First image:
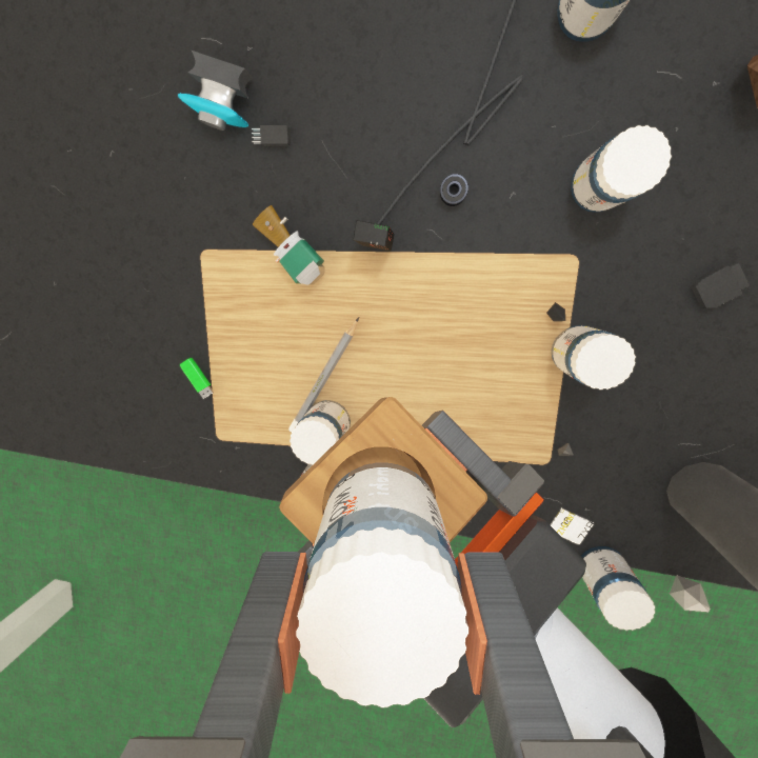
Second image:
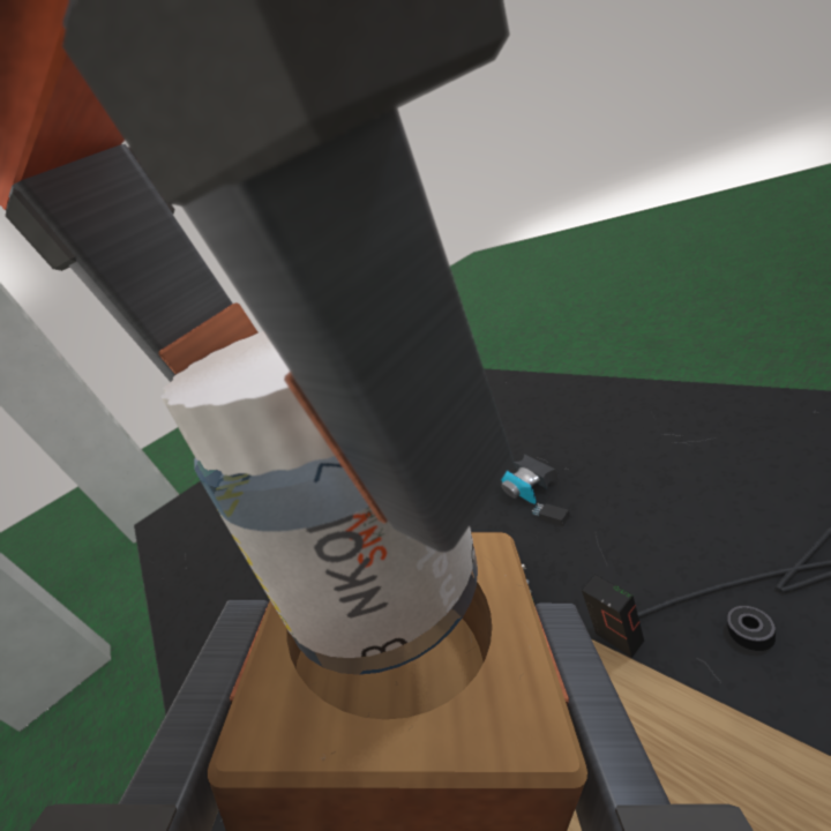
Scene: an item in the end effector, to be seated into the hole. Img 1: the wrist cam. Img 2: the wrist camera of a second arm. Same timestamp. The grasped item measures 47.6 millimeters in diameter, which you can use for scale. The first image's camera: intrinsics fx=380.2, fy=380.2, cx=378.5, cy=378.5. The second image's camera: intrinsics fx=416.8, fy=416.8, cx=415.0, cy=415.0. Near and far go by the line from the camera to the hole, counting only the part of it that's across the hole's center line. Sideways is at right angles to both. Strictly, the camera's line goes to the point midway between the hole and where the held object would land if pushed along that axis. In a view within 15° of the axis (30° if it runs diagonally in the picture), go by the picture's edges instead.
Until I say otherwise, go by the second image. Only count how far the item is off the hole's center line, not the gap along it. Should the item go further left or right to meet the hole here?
right

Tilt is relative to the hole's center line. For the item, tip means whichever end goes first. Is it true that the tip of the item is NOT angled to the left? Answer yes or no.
yes

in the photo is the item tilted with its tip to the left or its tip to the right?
right

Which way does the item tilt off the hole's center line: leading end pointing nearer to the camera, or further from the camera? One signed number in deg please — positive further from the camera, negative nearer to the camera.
1.7

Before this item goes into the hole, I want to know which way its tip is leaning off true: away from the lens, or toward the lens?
Away from the lens
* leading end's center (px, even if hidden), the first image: [382, 514]
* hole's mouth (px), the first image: [380, 504]
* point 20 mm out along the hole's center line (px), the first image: [388, 517]
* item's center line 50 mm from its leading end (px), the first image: [382, 597]
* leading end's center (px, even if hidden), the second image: [384, 581]
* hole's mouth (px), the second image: [390, 610]
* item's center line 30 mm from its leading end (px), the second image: [347, 487]
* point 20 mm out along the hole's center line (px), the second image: [391, 552]
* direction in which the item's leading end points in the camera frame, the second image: [0.23, 0.86, 0.45]
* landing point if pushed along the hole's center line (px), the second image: [384, 611]
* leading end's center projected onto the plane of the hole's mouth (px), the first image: [378, 507]

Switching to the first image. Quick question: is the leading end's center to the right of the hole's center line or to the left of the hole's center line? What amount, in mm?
left, 1.5 mm
